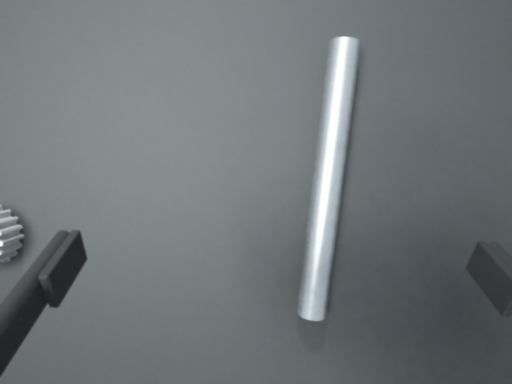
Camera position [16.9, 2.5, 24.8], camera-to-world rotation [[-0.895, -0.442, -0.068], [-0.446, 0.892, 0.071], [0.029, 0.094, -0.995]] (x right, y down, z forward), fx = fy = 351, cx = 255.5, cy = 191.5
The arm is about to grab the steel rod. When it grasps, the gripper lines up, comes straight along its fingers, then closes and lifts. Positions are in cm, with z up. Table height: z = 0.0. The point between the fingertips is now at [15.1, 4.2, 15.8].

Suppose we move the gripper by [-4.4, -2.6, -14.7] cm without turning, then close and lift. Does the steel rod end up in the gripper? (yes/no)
yes

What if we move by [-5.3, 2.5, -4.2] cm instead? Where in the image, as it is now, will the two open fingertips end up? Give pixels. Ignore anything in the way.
[232, 333] and [485, 337]

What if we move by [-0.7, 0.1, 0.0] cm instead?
[109, 259] and [491, 269]

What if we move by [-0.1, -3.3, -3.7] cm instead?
[171, 138] and [451, 148]

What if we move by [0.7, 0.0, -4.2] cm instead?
[119, 209] and [385, 217]

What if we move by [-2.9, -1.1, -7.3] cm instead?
[223, 212] and [436, 218]
